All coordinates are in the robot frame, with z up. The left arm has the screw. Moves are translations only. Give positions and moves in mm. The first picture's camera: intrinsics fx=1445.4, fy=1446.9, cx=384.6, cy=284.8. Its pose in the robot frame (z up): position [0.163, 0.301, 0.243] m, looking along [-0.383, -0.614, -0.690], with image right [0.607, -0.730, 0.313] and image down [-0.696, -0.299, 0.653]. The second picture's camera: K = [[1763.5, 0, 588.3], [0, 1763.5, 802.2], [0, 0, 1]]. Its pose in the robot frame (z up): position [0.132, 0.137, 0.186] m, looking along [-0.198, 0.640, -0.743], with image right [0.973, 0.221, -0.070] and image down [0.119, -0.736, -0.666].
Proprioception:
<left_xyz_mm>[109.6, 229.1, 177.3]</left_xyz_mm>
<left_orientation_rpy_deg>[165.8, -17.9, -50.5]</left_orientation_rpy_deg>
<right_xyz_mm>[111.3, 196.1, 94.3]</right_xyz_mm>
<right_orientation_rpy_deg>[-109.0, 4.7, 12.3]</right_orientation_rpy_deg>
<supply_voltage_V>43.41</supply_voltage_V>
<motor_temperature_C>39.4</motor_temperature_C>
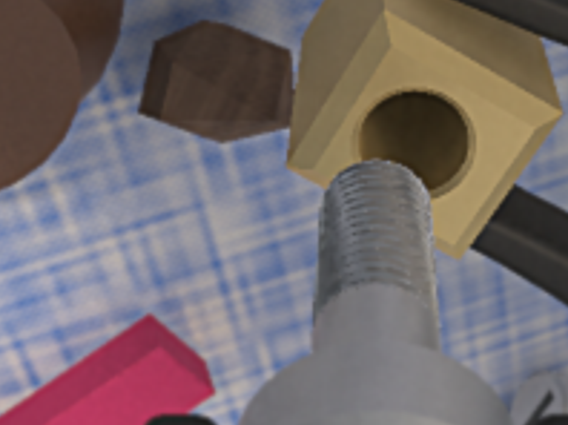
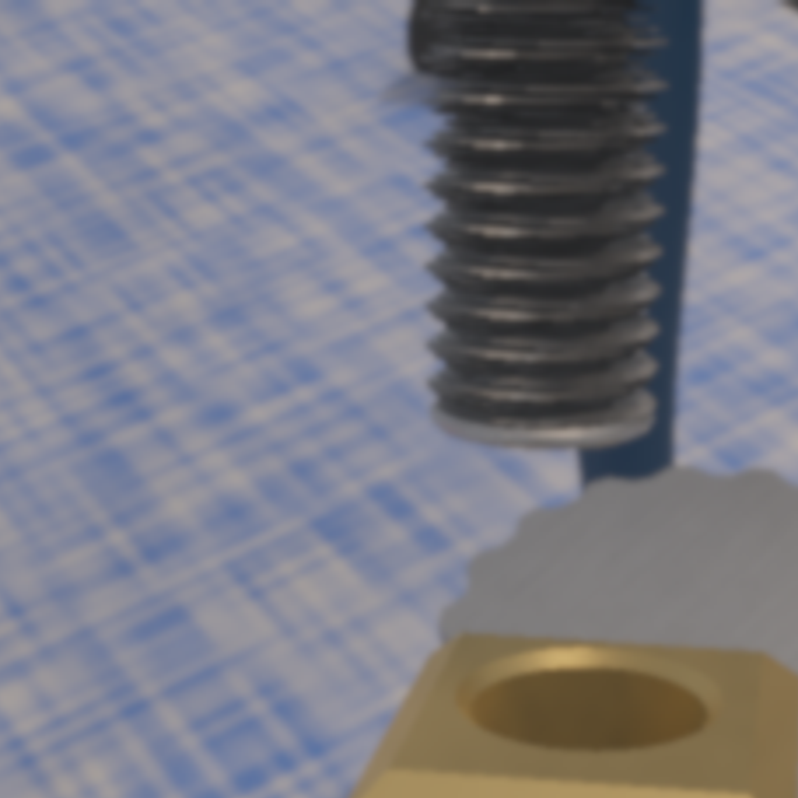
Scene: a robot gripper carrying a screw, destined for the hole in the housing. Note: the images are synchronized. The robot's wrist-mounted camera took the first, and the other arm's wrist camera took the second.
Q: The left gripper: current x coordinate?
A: 109.6
